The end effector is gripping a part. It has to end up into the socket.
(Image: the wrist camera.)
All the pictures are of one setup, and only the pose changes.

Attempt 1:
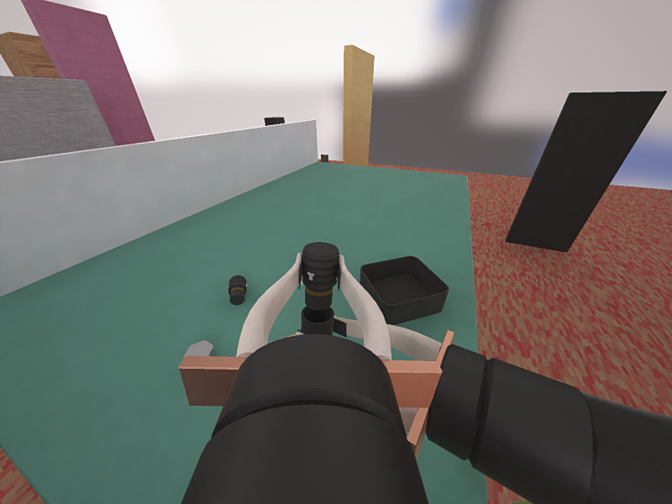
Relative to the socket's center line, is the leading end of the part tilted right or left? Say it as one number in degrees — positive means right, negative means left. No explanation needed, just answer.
0.0
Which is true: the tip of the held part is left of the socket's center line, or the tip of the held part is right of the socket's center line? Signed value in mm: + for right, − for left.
0
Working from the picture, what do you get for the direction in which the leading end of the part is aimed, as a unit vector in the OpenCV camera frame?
[-0.07, 0.91, 0.40]

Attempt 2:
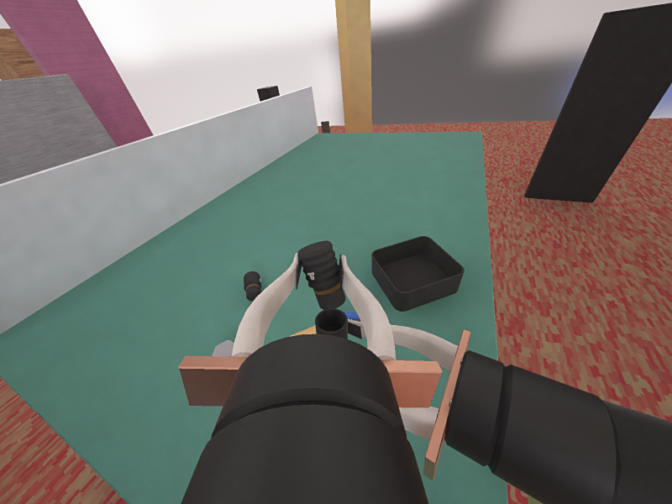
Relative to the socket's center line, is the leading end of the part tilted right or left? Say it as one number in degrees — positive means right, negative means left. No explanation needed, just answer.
14.1
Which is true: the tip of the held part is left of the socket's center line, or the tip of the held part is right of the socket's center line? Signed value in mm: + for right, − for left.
2
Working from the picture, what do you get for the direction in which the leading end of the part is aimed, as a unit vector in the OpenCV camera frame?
[0.29, 0.92, 0.28]

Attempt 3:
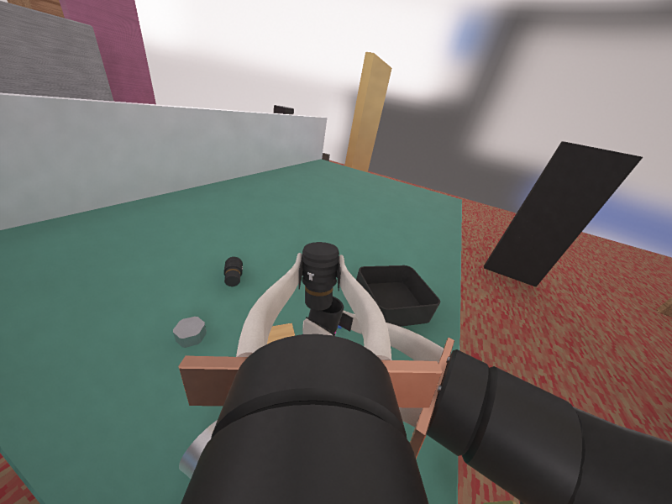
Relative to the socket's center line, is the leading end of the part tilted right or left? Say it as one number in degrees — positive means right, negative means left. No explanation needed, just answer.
10.2
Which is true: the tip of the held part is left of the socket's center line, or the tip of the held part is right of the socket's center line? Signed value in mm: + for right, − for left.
-9
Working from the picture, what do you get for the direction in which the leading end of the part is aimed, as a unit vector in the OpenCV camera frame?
[-0.07, 0.91, 0.40]

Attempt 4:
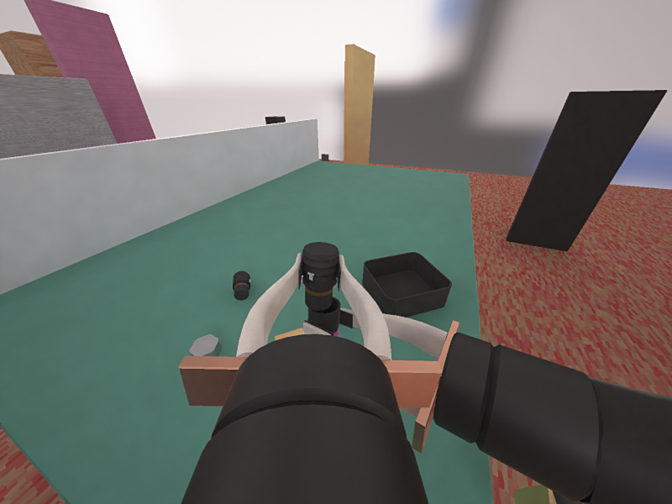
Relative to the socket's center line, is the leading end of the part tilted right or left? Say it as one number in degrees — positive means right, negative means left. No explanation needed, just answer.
0.0
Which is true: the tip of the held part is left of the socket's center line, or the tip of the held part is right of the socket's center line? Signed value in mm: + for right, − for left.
-6
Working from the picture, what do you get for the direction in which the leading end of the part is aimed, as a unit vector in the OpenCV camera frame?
[-0.07, 0.91, 0.40]

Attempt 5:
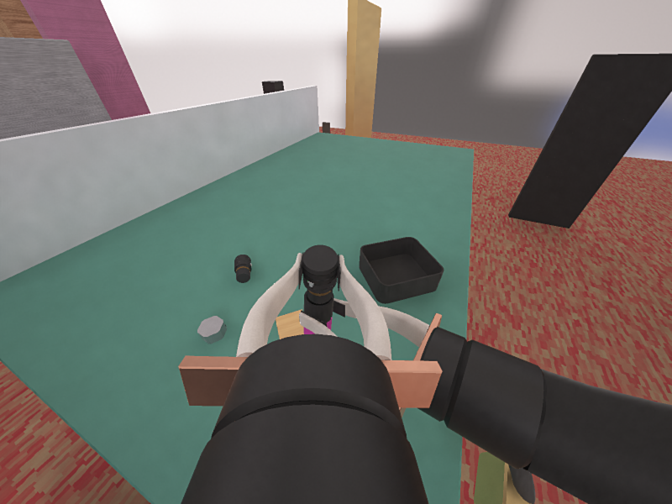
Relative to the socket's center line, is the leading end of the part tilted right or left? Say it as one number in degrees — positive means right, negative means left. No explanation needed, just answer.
1.3
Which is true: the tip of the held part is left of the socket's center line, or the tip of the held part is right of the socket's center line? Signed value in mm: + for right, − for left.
1
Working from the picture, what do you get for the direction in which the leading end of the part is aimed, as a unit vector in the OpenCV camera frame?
[-0.06, 0.67, 0.74]

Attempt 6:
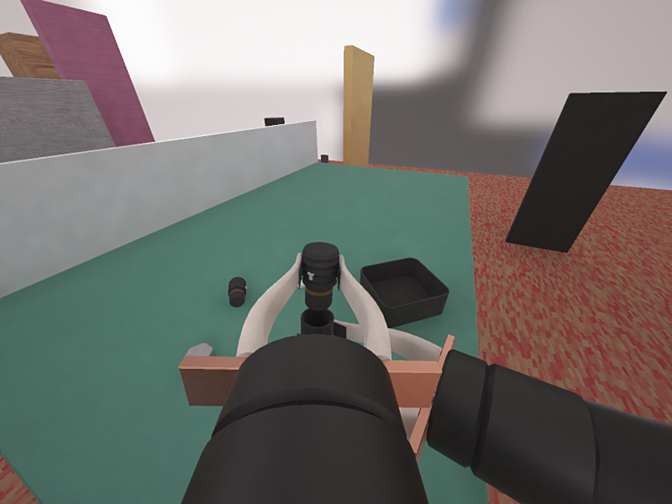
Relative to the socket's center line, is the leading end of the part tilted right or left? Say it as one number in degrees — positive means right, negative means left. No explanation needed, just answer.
0.0
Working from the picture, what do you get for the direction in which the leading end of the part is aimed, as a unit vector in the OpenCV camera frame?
[-0.07, 0.91, 0.40]

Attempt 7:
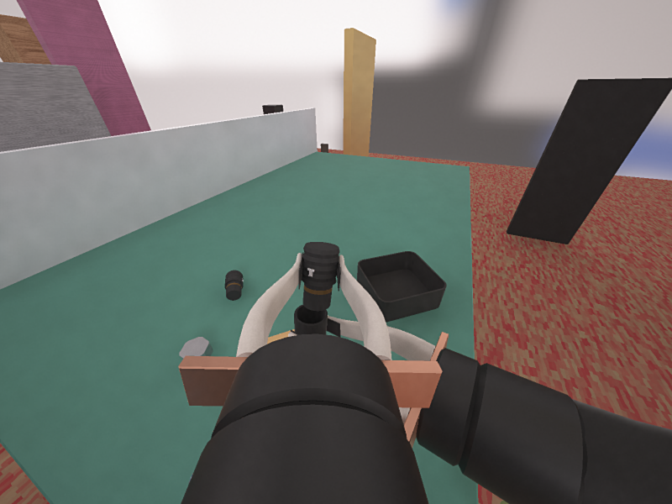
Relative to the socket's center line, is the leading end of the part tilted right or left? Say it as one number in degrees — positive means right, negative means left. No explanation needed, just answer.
-2.6
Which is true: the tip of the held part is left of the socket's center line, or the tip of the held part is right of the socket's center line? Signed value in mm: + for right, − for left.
5
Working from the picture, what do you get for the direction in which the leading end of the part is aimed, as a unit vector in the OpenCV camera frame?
[-0.11, 0.96, 0.26]

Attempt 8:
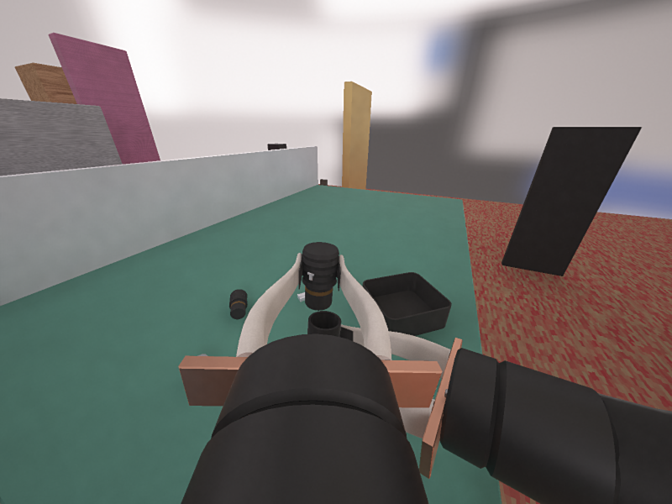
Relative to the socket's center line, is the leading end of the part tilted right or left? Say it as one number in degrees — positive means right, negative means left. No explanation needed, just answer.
1.0
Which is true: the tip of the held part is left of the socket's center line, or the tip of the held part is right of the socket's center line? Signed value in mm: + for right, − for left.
-7
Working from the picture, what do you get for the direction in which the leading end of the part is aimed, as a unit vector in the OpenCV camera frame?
[-0.07, 0.91, 0.40]
